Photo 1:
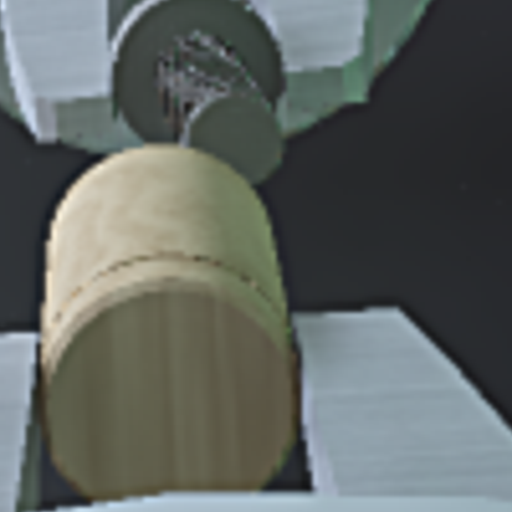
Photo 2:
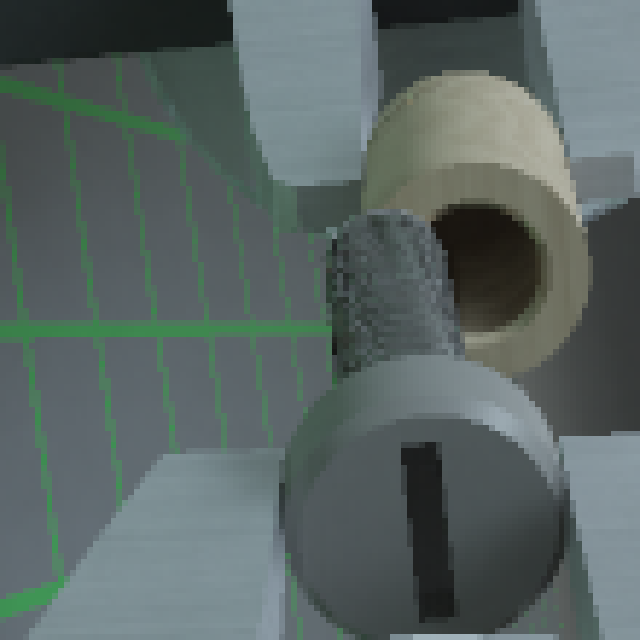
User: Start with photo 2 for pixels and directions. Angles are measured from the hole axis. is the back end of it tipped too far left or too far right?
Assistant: right

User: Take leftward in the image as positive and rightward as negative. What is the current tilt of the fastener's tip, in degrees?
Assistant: 3.6°

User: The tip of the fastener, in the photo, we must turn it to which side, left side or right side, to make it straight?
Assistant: right

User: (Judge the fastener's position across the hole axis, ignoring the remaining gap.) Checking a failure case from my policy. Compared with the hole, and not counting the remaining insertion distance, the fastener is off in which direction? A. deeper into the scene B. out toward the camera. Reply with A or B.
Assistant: B

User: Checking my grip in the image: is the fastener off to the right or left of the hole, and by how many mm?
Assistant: Left, 6.1 mm

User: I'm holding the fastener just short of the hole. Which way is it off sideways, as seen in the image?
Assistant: Left.

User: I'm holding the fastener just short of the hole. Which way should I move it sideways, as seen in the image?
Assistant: Right.

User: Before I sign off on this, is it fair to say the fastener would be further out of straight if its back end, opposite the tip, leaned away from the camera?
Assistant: Yes
